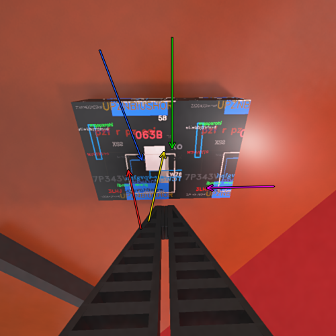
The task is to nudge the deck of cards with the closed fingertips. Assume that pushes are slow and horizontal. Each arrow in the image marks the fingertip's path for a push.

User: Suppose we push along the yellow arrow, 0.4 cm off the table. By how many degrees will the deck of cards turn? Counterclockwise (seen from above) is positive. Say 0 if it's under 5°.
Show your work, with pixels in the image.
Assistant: The push goes from (148, 221) to (163, 152).
In the image, it goes mostly up.
The center of mass is at (163, 151).
The push's line passes through the center of mass.
Pushing up, through the center of mass, slides it with almost no turn.
Answer: 0
